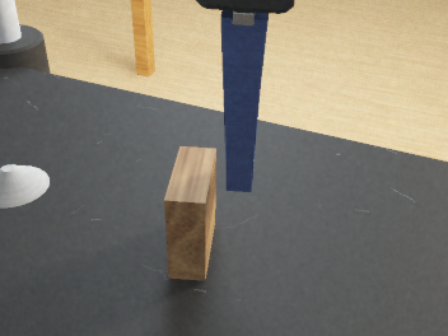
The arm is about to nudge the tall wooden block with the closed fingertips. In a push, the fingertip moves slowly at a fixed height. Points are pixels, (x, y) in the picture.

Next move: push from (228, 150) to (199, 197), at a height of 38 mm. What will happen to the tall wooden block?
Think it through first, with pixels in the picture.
In the picture, it goes mostly down.
The center of mass is at (192, 212).
The push's line passes through the center of mass.
Pushing down, through the center of mass, slides it with almost no turn.
Answer: It slides along with almost no turn.
